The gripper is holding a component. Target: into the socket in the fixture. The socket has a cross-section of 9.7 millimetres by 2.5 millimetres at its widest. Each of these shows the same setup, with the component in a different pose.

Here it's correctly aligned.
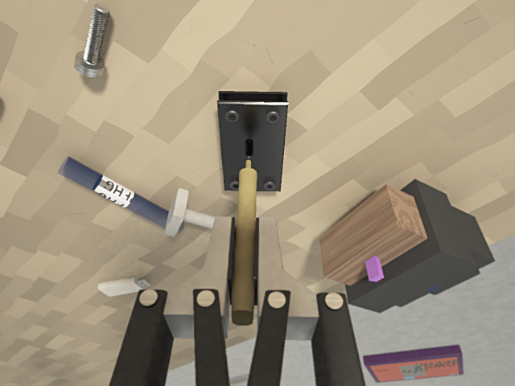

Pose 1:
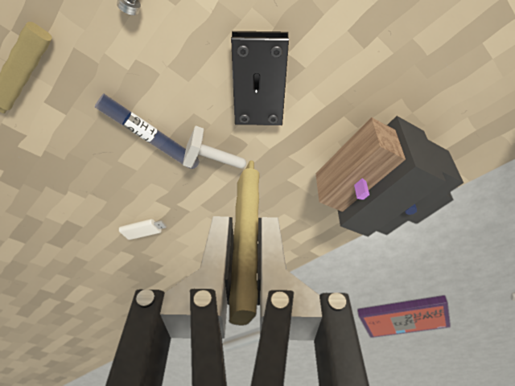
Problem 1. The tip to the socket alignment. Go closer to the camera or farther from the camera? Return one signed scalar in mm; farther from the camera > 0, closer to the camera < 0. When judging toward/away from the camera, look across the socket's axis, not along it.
-0.5

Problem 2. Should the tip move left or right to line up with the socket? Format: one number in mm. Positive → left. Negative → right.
-2.3

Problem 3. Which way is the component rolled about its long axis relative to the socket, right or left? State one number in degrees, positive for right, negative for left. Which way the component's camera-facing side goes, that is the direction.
20

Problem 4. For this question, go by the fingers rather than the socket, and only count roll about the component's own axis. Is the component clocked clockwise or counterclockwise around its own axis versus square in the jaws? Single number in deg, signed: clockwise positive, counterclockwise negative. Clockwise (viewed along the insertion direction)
20
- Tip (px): (248, 168)
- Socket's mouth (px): (256, 82)
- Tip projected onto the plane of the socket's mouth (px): (252, 83)
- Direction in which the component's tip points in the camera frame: [0.01, -0.75, 0.66]

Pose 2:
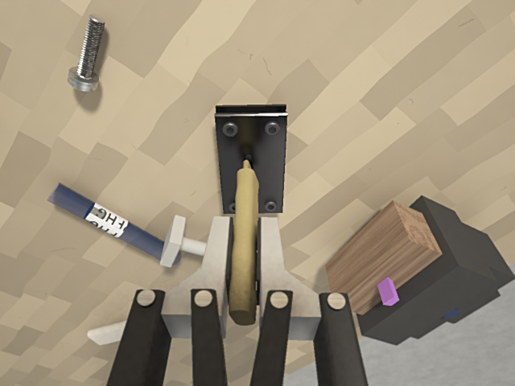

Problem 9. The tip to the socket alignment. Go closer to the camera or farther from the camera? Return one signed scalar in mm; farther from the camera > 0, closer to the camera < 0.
0.0

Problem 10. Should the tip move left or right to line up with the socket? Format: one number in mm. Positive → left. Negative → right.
-0.1

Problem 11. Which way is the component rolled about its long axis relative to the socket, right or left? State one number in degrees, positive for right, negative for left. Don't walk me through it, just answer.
-14

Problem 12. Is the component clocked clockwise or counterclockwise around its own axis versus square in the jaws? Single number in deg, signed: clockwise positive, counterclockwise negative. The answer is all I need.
-15
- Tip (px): (248, 168)
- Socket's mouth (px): (248, 165)
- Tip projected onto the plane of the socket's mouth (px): (248, 165)
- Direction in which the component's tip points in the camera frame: [0.01, -0.75, 0.66]

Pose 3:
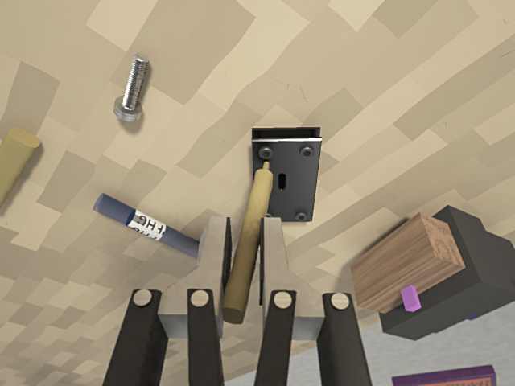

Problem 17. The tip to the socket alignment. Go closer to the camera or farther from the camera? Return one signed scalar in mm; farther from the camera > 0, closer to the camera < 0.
9.7

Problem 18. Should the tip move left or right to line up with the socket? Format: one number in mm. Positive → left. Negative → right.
-6.3

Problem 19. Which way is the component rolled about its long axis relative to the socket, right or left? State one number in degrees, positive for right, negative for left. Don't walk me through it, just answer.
2

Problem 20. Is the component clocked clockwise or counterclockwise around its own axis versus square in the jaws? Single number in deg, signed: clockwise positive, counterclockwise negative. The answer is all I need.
0
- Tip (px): (266, 169)
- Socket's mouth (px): (282, 182)
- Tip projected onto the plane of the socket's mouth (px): (266, 165)
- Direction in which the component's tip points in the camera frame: [0.18, -0.73, 0.66]

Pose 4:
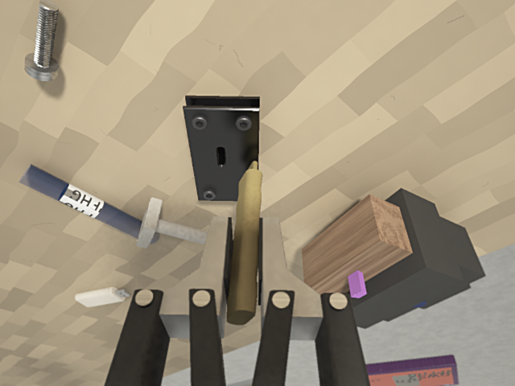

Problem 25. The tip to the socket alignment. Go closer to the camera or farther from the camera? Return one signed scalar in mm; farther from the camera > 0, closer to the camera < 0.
-4.0

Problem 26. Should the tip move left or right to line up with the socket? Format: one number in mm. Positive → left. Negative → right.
12.1

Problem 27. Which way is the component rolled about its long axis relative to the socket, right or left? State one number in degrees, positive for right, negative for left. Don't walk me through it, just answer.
24

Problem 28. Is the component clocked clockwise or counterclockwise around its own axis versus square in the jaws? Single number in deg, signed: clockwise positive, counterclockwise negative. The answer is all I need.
24
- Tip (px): (251, 168)
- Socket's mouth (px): (221, 156)
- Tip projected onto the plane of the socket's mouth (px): (251, 166)
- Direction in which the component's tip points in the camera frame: [0.04, -0.75, 0.66]

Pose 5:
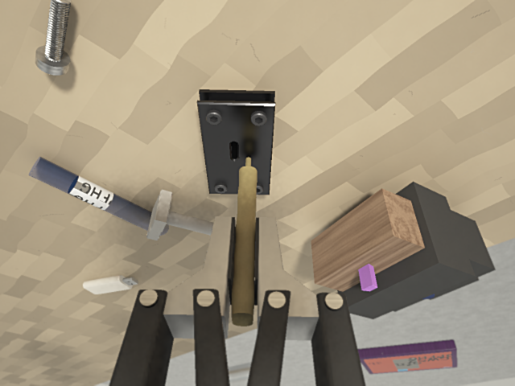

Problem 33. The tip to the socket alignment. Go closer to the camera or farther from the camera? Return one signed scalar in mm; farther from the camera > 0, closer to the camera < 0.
-5.5

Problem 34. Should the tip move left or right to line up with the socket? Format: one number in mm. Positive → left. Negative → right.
5.8

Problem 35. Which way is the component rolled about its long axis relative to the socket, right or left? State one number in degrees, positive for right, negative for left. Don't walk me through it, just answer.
0

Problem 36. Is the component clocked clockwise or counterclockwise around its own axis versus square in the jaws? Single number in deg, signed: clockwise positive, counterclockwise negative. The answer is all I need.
0
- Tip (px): (248, 165)
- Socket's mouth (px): (234, 151)
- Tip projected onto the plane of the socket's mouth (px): (248, 162)
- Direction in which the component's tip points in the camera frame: [0.01, -0.78, 0.62]
